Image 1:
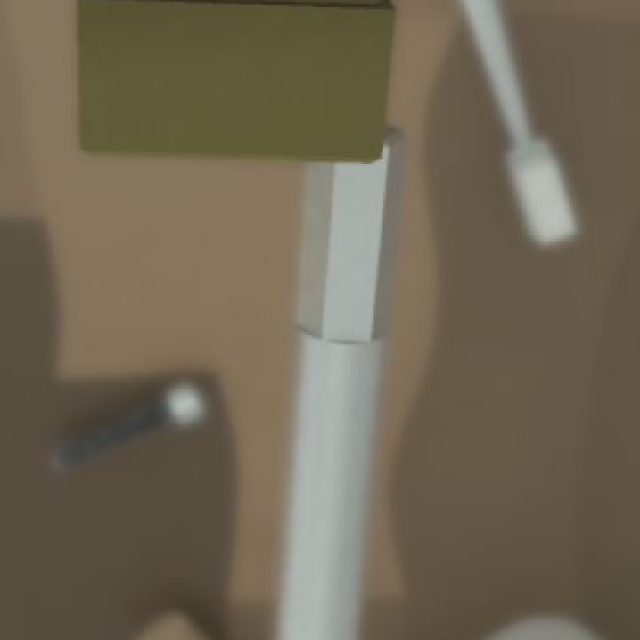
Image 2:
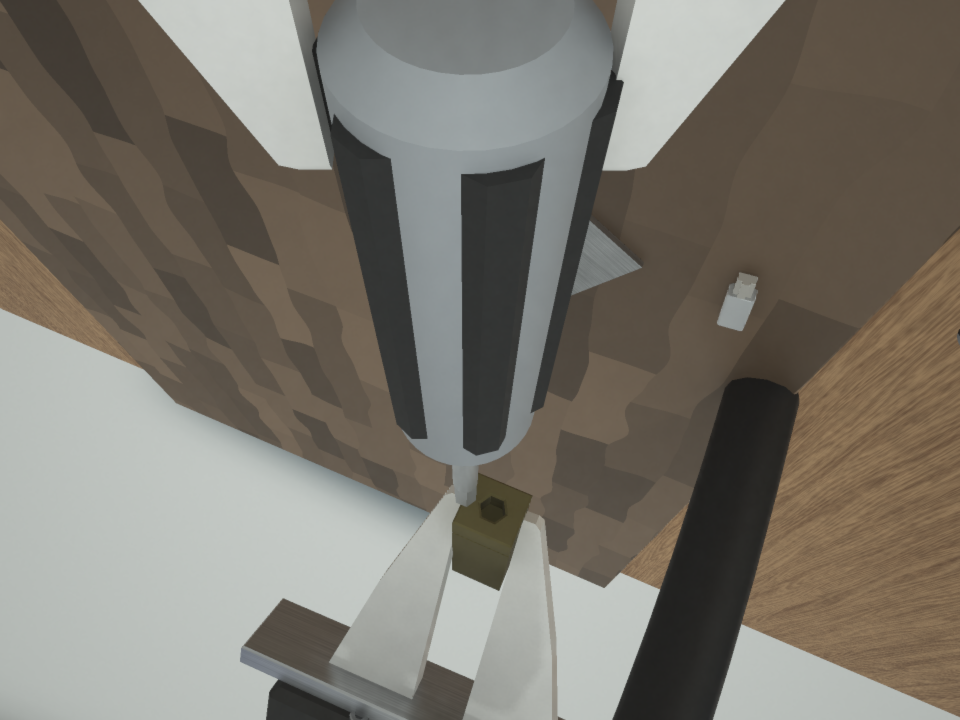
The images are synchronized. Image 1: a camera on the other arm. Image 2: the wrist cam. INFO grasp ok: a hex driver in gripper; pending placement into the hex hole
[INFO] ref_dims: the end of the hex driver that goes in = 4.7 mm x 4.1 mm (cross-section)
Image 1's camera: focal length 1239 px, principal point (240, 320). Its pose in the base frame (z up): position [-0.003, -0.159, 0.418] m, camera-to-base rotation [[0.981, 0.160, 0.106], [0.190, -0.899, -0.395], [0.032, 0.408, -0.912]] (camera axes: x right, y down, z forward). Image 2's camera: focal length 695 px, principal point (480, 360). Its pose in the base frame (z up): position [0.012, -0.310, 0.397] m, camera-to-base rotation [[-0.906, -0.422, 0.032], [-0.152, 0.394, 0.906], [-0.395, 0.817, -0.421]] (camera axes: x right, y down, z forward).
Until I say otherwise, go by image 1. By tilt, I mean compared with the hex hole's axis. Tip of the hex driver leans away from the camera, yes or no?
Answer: Yes

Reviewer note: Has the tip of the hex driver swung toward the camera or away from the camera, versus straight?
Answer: The tip has swung 2° away from the camera.

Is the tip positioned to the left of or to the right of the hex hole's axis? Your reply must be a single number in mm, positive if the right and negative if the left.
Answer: 6.0

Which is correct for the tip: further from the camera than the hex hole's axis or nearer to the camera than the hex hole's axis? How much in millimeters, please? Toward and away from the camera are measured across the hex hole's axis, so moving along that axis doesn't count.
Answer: 0.5 mm further

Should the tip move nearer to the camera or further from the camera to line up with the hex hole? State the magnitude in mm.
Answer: 0.5 mm nearer
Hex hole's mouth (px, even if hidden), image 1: (228, 119)
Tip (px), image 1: (358, 127)
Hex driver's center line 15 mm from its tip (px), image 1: (335, 411)
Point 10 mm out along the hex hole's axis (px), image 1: (220, 312)
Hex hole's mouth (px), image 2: (492, 508)
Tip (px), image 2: (465, 496)
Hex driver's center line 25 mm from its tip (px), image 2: (465, 453)
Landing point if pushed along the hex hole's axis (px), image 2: (465, 496)
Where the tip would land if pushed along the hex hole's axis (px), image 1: (359, 123)

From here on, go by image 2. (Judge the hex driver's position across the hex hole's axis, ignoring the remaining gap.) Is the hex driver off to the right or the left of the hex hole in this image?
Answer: The left
